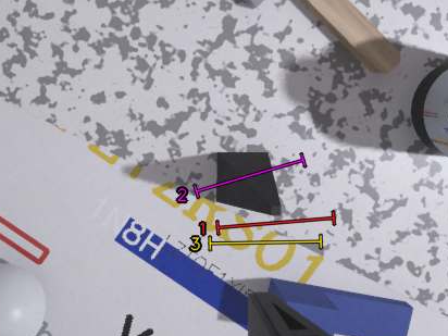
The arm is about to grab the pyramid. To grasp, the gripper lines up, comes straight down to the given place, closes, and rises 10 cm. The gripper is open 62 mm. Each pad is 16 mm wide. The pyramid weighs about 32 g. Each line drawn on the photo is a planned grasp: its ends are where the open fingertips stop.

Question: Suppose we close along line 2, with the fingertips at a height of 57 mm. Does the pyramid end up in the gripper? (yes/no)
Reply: no
